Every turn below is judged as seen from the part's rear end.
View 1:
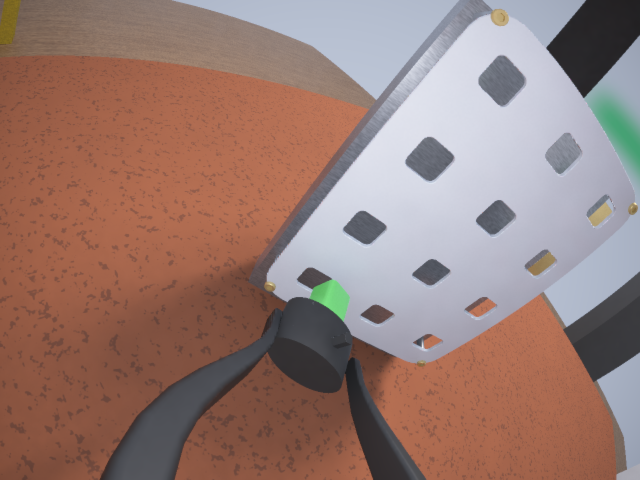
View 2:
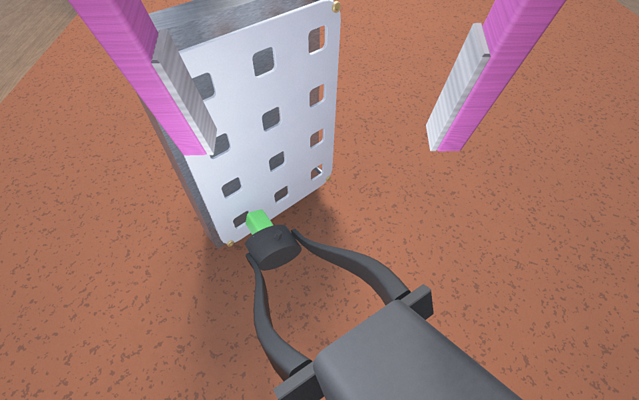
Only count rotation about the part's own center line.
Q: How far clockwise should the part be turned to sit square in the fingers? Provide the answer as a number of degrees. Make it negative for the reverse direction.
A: -17.7
